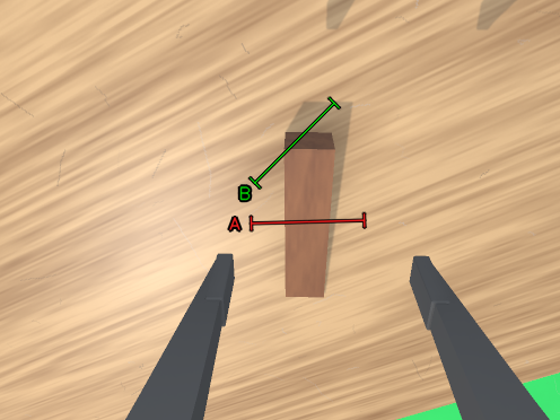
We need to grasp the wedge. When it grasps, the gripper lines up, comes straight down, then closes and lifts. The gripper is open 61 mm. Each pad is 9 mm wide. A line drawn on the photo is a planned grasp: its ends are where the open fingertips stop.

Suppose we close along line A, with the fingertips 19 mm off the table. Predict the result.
The fingers miss it, and close on air.
